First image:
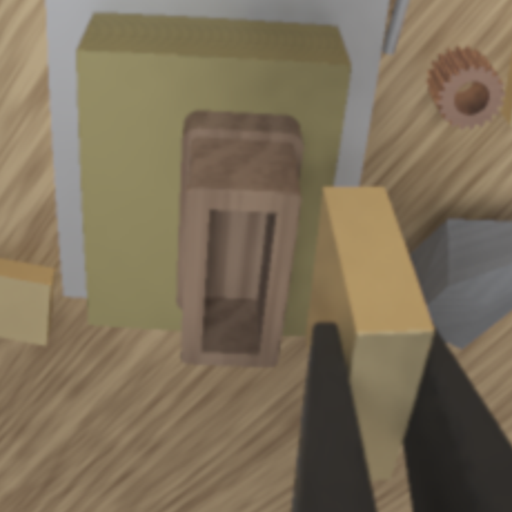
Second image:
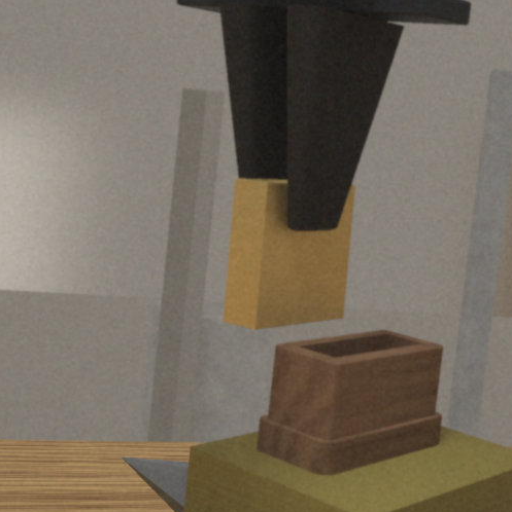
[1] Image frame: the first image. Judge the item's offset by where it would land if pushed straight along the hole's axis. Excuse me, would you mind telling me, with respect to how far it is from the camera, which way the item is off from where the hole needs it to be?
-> Too near the camera
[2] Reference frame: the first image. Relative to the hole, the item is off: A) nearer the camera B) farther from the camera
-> A
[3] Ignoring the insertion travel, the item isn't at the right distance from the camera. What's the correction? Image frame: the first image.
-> Move it farther from the camera.
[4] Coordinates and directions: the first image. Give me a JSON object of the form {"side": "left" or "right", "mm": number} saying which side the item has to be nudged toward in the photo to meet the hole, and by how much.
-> {"side": "left", "mm": 21.6}
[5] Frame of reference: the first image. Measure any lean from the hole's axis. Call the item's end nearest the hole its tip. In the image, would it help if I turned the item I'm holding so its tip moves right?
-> Yes
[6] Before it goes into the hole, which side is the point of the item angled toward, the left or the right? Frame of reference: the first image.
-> It's angled toward the left.
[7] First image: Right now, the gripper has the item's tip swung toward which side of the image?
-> Left
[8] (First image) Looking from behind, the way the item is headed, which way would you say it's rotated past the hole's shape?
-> Counterclockwise.
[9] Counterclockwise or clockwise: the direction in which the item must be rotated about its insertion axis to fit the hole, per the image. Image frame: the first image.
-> clockwise
